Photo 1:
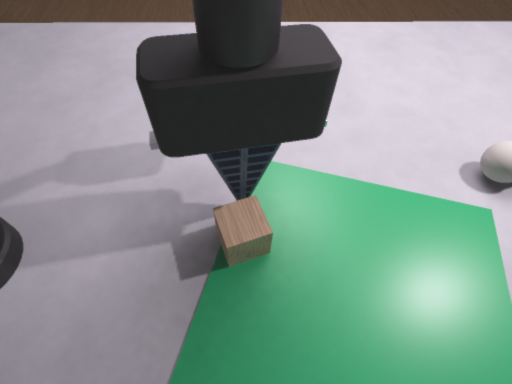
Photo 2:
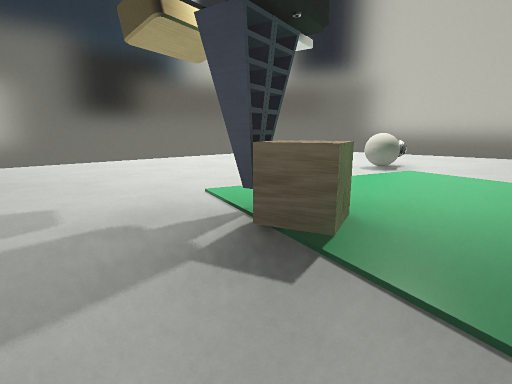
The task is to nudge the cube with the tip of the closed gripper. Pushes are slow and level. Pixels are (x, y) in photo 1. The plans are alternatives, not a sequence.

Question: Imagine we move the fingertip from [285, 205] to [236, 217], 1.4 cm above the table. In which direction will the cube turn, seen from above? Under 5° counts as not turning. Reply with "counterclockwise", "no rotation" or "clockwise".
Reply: counterclockwise

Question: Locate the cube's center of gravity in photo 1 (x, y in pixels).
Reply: [242, 231]

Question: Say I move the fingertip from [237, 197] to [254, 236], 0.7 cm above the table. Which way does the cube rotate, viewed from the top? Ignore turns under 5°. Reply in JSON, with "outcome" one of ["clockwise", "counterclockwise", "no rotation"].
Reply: {"outcome": "clockwise"}

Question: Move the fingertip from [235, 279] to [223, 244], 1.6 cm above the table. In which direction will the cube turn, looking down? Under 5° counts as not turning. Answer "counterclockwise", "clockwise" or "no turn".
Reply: clockwise

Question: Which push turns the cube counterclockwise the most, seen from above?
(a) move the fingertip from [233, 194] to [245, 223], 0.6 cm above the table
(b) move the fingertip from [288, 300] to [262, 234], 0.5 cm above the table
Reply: (b)

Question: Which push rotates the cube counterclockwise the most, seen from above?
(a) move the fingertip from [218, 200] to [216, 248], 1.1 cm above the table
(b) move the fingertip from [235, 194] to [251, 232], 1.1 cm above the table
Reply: (a)

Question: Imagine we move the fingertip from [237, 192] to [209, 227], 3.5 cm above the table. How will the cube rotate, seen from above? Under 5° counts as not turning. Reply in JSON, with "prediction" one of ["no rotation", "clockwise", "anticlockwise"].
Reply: {"prediction": "anticlockwise"}
